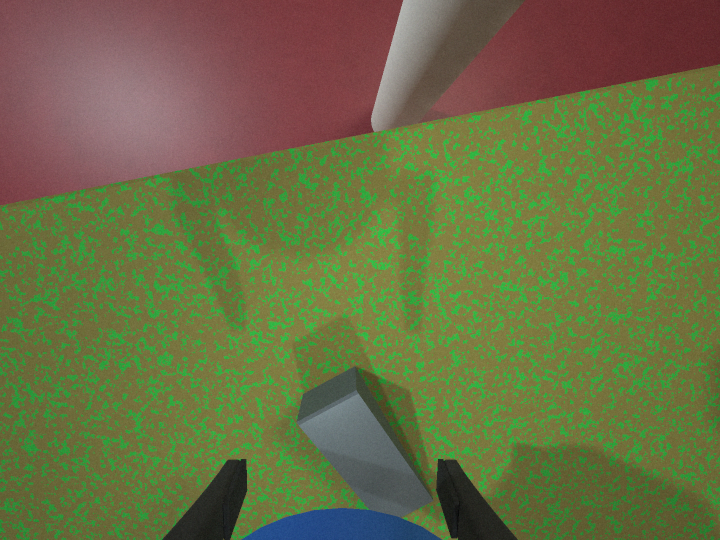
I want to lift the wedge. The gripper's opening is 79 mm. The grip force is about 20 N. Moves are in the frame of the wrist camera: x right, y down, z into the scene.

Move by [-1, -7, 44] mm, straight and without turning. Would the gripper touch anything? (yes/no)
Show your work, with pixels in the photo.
Path of the gripper's tip: [342, 474] to [343, 417]
Height above the table: 51 mm to 6 mm
Nothing is in the way.
Answer: no

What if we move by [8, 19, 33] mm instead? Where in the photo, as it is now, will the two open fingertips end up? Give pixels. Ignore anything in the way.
[282, 478] and [440, 478]

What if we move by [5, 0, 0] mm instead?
[259, 474] and [448, 474]

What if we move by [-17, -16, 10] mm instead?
[215, 426] and [394, 427]

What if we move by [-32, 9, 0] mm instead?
[169, 495] and [360, 495]
